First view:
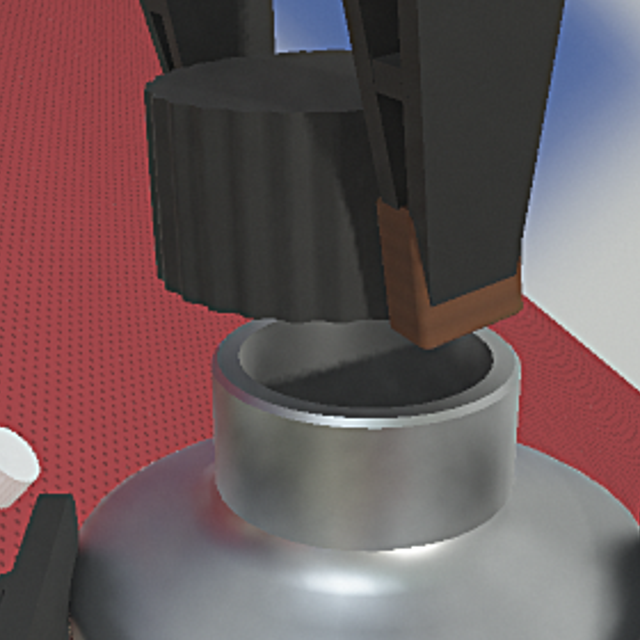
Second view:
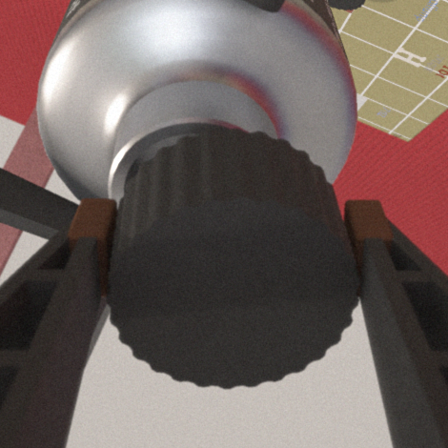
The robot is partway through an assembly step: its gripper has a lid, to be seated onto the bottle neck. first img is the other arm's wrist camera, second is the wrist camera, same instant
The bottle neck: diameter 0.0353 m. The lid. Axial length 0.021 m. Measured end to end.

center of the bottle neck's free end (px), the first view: (366, 353)
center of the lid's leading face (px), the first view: (339, 257)
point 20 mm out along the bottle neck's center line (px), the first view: (370, 182)
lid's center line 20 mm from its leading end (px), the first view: (334, 85)
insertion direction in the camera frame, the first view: [-0.04, 0.94, 0.35]
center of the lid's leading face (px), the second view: (228, 224)
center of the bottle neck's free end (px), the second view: (196, 194)
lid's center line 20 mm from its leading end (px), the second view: (234, 296)
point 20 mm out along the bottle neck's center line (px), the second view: (194, 262)
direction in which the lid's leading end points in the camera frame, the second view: [-0.06, -0.51, 0.86]
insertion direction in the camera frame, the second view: [-0.03, -0.54, 0.84]
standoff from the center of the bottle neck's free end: 9.5 mm
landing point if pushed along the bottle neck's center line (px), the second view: (227, 194)
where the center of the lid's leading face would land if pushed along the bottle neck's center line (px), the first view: (338, 335)

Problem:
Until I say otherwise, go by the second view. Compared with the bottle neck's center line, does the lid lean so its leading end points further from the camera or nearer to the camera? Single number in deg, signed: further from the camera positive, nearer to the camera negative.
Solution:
2

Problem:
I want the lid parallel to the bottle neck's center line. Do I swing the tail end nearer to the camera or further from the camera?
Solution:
further

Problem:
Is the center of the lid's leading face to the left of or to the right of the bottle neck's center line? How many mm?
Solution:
right, 6.3 mm

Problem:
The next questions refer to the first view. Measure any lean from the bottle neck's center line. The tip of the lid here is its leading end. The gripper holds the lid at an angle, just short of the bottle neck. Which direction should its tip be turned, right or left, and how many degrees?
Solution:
Left, 2 degrees

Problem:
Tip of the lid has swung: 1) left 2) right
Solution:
2

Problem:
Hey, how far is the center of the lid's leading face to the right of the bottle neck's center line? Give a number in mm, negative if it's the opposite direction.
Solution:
-3.3
